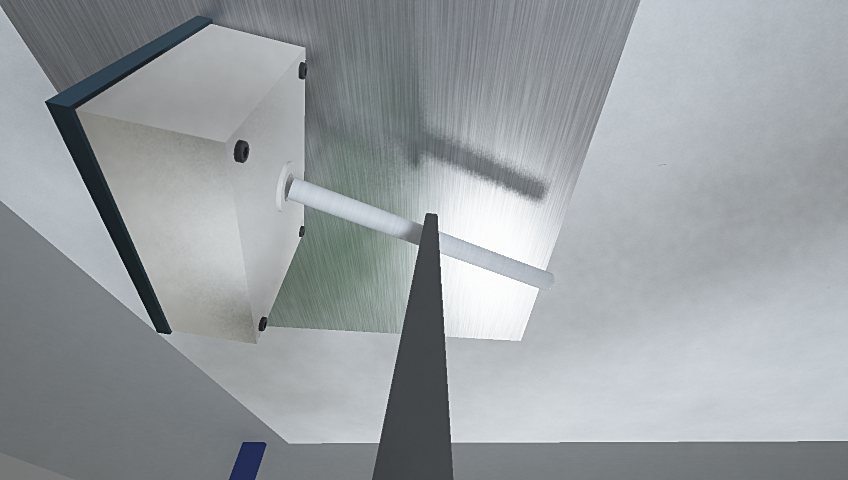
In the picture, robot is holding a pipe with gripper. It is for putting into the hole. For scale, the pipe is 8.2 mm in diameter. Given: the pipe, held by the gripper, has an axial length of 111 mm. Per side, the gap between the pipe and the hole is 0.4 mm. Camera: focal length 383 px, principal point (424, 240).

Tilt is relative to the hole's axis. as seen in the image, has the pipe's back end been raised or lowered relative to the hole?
it's been lowered.

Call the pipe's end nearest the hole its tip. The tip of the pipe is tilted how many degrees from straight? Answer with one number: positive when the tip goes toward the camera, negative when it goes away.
+7.7°

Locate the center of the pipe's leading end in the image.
(291, 188)

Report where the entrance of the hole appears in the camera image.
(288, 187)

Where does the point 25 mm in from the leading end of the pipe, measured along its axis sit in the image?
(358, 212)

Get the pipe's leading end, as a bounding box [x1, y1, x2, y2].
[287, 177, 295, 198]

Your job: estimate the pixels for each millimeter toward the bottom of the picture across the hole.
2.8

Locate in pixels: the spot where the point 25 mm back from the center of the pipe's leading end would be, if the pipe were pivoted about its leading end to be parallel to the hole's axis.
(360, 202)

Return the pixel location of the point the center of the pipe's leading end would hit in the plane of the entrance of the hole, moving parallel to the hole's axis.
(288, 187)
